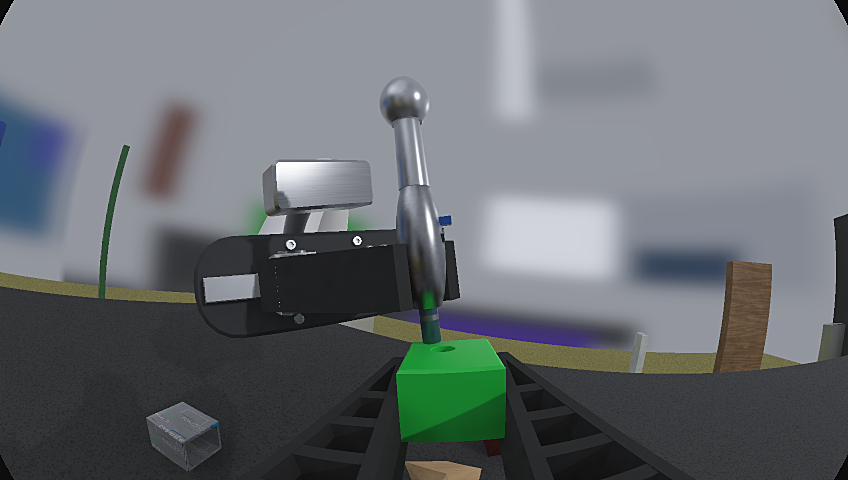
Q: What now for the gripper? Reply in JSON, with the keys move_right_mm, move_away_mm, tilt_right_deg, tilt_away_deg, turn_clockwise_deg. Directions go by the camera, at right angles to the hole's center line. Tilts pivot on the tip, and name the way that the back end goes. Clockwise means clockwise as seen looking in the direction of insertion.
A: {"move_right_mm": 2.6, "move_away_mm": -6.9, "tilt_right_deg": 4, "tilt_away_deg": 3, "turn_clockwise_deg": 0}
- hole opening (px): (442, 348)
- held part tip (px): (432, 341)
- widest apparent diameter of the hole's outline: 23 px
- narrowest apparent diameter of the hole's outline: 6 px
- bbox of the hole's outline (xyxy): [431, 346, 454, 351]
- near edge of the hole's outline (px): (443, 351)
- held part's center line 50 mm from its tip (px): (410, 153)
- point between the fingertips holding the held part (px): (429, 273)
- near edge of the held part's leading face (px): (432, 344)
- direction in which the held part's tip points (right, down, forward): [0.12, 0.99, -0.07]
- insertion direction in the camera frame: [0.05, 0.99, -0.12]
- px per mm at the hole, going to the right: 4.2
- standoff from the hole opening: 0.3 mm
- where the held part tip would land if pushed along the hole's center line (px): (432, 342)
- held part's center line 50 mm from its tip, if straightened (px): (422, 155)
